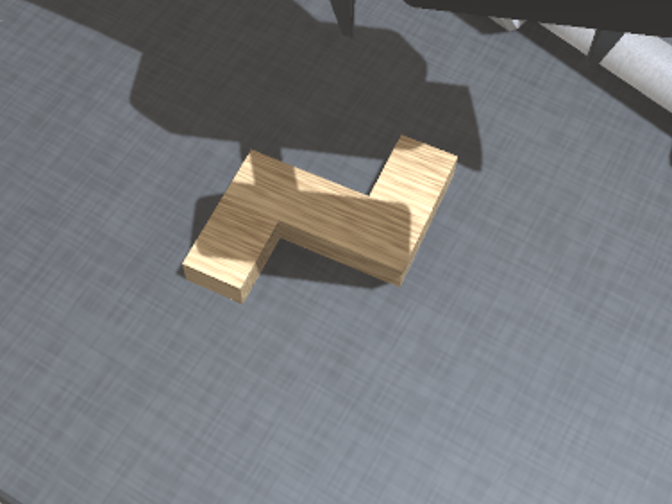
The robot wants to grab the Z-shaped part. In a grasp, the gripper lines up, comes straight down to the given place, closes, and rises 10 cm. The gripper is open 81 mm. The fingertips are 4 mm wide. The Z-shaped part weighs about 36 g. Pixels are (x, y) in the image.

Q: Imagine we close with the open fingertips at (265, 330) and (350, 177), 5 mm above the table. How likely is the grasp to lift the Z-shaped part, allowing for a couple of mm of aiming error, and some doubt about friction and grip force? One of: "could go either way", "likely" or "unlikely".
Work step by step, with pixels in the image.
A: Way in: clear.
The fingers overlap it by 10 mm from their tips.
Width at the pads: 25 mm
Once gripped, the pads press on it head-on.
Weight: about 36 g
Center of mass: (324, 217), 2 mm horizontally from the middle of where it's gripped
The pads can hold that.
Answer: likely
